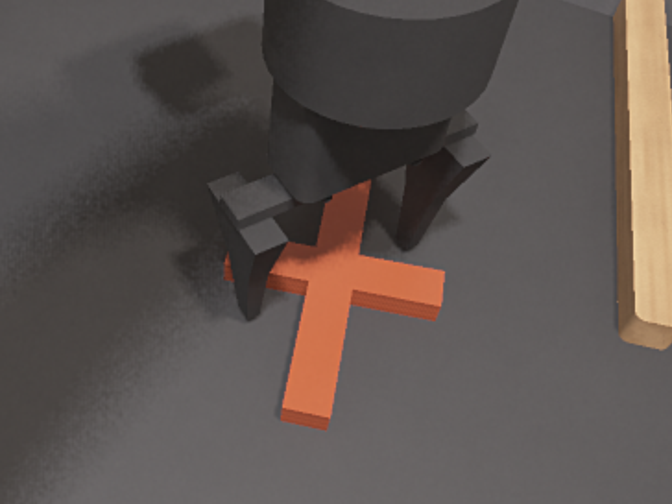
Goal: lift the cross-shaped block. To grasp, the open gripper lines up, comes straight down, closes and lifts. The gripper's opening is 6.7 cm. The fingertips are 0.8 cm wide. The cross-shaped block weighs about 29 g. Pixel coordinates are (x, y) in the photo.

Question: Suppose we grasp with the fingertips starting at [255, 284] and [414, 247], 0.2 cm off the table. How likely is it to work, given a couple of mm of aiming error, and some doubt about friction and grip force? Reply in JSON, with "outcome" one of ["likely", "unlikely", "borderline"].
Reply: {"outcome": "borderline"}
